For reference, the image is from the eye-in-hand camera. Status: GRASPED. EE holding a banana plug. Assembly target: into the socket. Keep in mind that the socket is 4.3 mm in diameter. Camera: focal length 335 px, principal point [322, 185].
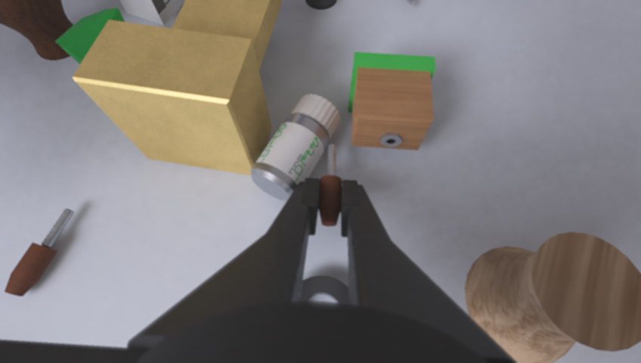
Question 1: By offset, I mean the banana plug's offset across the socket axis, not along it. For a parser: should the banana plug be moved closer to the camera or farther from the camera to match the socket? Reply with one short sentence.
It should be moved closer to the camera.

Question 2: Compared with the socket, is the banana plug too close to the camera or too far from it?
Too far

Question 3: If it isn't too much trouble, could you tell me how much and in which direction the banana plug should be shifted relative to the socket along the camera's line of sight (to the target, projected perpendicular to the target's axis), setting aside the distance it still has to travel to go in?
1.6 mm toward the camera

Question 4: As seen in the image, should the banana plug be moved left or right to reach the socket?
Right

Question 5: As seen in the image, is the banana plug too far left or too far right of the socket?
Too far left

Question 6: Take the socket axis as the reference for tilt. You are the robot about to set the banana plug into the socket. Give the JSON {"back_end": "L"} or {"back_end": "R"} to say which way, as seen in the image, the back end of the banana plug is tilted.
{"back_end": "R"}

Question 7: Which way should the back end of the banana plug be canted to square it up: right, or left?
It should be canted left.
